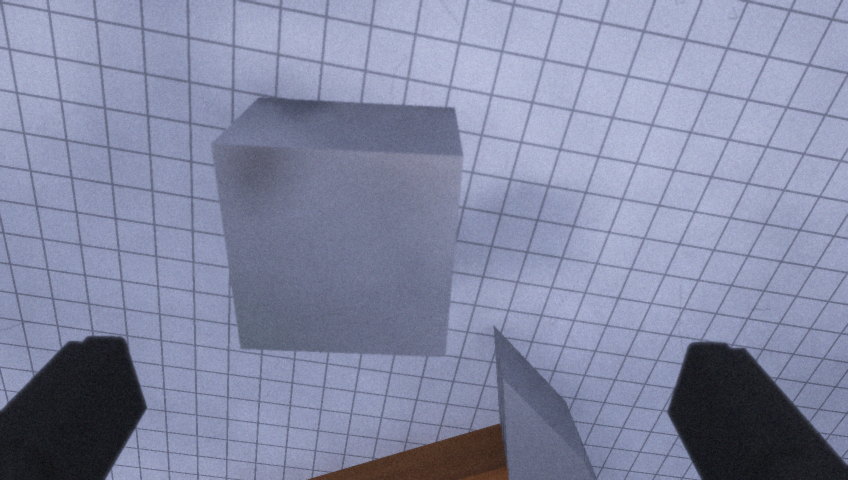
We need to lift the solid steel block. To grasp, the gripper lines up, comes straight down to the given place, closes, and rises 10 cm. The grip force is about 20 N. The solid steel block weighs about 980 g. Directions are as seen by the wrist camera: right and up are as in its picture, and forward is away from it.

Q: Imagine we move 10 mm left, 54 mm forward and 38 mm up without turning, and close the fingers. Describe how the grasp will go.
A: It's held firmly, and lifts cleanly.

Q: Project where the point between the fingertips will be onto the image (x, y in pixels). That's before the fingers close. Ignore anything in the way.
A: (375, 187)

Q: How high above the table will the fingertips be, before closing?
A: 18 mm
